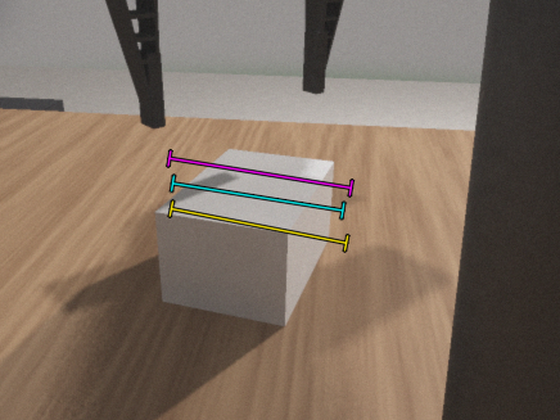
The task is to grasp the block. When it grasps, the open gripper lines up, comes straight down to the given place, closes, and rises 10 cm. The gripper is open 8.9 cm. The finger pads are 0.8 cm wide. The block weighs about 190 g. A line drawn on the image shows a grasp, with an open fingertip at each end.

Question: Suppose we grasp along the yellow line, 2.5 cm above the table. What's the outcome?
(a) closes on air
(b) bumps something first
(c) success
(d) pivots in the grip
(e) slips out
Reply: c
